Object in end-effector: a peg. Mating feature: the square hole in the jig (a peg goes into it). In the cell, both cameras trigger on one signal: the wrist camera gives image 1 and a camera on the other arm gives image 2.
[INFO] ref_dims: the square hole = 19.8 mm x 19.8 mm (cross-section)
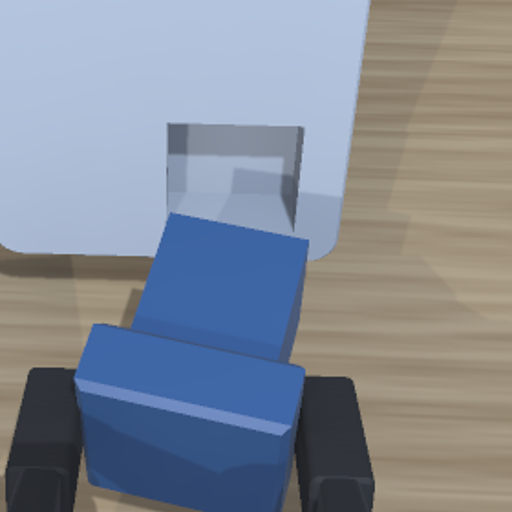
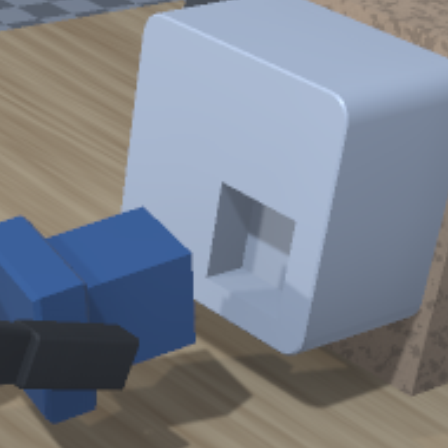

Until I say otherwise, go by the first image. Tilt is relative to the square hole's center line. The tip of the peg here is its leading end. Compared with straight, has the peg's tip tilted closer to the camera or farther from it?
Closer to the camera.
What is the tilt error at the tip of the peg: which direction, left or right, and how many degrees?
Right, 14°
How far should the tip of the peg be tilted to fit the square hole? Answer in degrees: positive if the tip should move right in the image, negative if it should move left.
-14°
